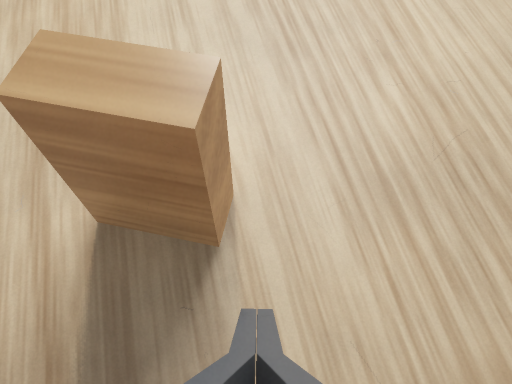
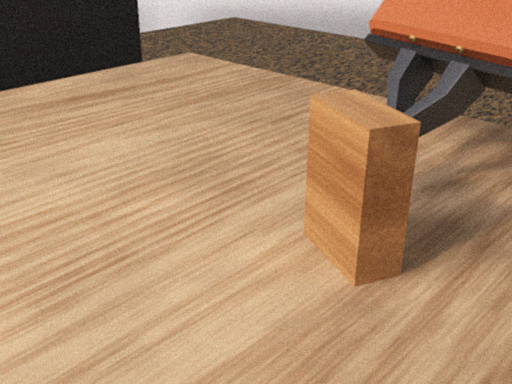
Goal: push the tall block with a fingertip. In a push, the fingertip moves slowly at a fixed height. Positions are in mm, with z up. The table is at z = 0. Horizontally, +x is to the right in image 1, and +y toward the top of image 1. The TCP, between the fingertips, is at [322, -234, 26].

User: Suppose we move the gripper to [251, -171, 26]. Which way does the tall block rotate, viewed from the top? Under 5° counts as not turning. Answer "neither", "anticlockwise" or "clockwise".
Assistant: clockwise

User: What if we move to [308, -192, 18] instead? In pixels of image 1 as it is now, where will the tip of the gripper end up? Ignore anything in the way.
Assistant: [219, 221]

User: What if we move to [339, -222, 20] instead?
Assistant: [308, 300]

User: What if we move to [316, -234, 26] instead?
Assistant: [236, 337]

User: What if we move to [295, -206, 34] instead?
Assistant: [171, 237]

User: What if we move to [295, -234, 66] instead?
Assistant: [130, 303]

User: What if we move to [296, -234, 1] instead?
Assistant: [184, 349]

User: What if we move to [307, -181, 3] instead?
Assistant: [219, 211]
